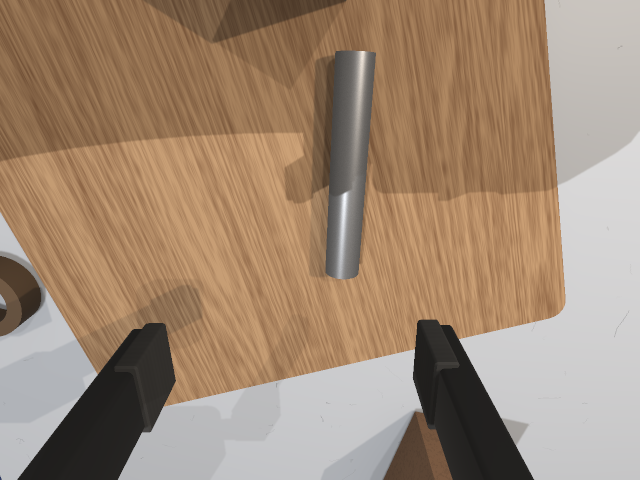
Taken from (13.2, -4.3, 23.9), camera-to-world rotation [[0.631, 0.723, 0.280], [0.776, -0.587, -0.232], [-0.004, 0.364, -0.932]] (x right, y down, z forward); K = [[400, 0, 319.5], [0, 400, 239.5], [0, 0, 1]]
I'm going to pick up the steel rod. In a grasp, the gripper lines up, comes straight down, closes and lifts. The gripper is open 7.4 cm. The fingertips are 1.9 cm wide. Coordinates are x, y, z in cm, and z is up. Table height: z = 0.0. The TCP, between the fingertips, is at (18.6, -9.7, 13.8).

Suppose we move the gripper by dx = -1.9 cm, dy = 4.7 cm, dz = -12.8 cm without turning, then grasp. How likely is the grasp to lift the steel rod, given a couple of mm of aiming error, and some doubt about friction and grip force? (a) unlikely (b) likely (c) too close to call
b

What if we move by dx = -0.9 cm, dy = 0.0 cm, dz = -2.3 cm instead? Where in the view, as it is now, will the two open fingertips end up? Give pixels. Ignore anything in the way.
(175, 295) and (385, 292)

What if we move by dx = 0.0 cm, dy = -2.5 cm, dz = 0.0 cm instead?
(117, 393) and (348, 391)
